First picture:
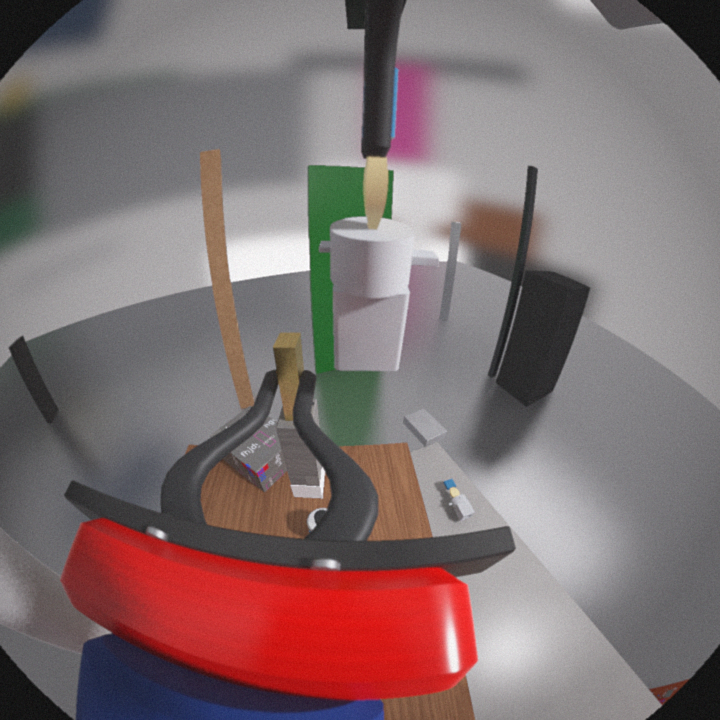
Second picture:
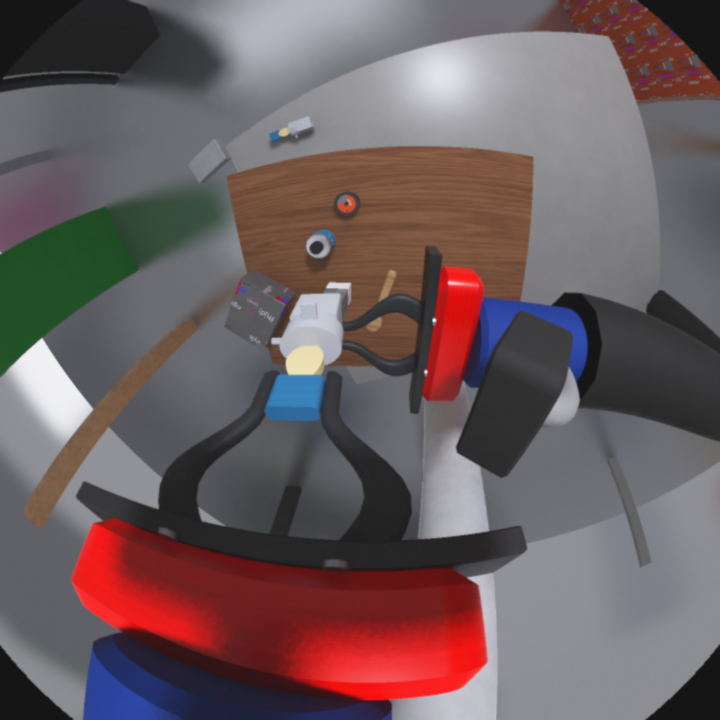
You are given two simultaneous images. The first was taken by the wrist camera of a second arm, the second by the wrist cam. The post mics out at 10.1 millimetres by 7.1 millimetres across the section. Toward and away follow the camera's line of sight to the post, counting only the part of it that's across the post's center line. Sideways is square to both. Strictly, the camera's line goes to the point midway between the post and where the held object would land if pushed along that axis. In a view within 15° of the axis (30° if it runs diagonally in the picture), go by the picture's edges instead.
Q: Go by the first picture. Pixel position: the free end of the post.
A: (287, 339)
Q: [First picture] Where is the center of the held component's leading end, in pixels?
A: (365, 348)
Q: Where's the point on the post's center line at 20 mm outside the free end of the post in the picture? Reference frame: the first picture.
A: (281, 279)
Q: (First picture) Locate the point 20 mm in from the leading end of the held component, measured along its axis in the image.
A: (369, 284)
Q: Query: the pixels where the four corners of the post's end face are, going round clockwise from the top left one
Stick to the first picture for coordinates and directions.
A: (280, 332), (300, 332), (295, 347), (272, 347)
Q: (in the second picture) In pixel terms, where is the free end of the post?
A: (311, 347)
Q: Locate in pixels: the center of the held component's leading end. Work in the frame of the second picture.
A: (321, 309)
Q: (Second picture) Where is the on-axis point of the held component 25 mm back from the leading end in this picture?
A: (313, 335)
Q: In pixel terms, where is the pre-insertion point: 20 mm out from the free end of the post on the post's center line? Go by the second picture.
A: (300, 370)
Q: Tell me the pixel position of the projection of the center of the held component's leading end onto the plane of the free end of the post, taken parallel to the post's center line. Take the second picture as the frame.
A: (322, 307)
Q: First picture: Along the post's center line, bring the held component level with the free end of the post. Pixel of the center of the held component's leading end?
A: (365, 354)
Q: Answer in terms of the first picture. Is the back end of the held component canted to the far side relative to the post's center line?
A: no
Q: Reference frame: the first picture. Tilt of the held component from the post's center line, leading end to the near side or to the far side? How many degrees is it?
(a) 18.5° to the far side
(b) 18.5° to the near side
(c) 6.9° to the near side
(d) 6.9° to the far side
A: d
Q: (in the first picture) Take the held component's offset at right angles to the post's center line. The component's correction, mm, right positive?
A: -23.6 mm
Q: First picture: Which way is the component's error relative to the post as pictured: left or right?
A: Right
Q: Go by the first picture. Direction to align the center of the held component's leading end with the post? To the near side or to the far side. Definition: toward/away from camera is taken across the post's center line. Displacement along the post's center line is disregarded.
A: far side
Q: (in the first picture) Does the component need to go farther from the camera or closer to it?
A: Farther from the camera, by 11.4 mm.
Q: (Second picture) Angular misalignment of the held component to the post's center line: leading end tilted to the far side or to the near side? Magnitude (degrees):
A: far side, 3.9°
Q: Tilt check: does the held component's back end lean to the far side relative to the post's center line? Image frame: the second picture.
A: no
